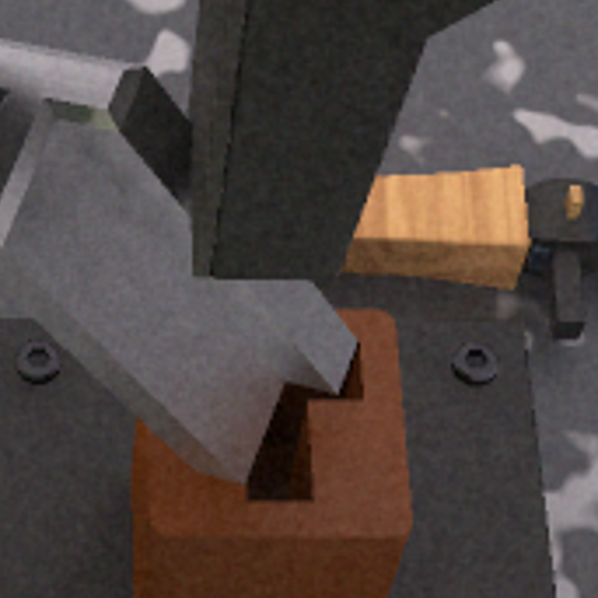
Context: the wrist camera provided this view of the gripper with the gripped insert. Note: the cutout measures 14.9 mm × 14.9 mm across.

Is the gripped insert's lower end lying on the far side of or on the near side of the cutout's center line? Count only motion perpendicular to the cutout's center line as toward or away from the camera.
Near side

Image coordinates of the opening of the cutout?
(275, 419)

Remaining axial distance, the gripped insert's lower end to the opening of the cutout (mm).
3.2 mm

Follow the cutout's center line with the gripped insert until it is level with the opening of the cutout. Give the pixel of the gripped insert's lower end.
(251, 422)

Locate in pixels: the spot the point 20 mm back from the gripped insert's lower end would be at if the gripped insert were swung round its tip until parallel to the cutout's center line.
(278, 274)

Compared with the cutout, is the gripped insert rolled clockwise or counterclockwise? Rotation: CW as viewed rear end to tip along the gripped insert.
Clockwise

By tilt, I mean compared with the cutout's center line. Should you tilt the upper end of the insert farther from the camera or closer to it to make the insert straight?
farther

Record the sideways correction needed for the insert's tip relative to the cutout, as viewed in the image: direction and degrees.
Left, 23°

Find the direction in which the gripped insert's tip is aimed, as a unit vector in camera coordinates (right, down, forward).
[0.39, 0.37, 0.84]

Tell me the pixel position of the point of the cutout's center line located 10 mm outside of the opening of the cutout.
(288, 360)

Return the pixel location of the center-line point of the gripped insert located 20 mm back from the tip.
(164, 306)

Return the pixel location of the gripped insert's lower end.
(254, 403)
